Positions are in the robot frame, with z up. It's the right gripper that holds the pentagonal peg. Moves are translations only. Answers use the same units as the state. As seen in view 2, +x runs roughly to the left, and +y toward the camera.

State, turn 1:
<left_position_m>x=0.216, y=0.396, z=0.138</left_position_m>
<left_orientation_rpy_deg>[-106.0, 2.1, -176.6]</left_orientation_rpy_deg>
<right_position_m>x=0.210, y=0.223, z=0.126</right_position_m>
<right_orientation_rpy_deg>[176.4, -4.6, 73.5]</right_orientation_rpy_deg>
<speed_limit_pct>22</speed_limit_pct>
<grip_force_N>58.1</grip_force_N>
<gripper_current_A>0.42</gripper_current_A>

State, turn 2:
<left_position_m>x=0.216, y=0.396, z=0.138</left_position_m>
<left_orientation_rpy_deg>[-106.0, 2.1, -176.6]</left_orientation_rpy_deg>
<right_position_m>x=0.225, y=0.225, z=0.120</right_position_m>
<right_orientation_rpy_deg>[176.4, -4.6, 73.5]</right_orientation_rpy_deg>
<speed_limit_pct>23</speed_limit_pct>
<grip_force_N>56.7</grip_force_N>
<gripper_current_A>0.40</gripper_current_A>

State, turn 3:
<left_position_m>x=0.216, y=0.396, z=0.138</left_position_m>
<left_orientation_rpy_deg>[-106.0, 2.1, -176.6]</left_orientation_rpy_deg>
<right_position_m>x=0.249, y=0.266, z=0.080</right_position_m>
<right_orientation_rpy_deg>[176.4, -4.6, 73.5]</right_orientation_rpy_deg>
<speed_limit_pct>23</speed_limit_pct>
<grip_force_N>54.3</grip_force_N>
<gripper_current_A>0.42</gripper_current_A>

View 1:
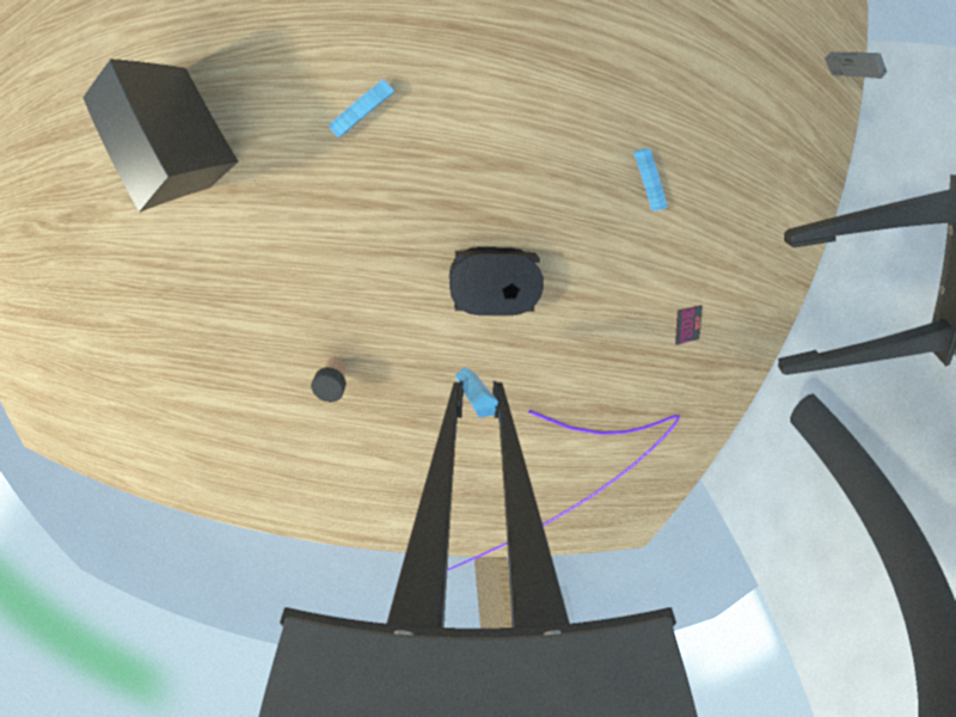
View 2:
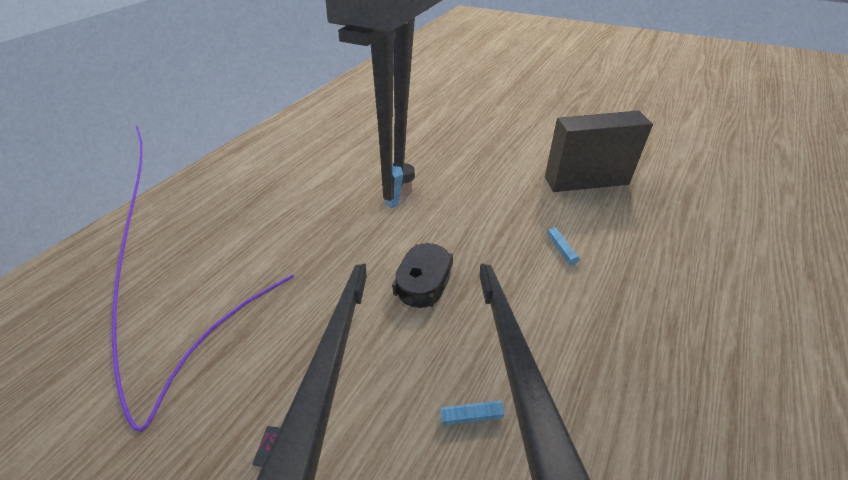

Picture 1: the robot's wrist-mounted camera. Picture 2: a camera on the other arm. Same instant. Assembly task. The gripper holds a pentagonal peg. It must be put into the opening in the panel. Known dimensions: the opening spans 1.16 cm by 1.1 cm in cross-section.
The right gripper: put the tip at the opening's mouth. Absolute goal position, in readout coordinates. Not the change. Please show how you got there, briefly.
Now at x=0.249, y=0.266, z=0.080
Move by x=-0.021, y=0.038, z=-0.044
x: 0.249 - 0.021 = 0.228
y: 0.266 + 0.038 = 0.304
z: 0.080 - 0.044 = 0.036
Final answer: x=0.228, y=0.304, z=0.036

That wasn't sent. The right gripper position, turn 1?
x=0.210, y=0.223, z=0.126
